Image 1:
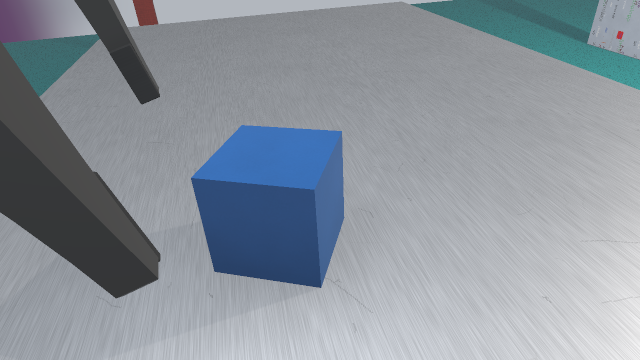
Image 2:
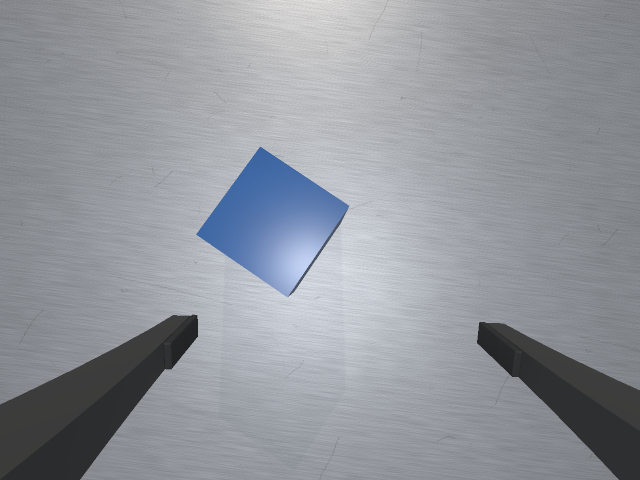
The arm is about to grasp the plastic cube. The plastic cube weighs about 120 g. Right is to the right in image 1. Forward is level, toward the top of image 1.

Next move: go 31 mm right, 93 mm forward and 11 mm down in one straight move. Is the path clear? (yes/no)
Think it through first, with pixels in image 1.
Path of the gripper's tip: (148, 155) to (275, 87)
Height above the table: 74 mm to 63 mm
Nothing is in the way.
Answer: yes
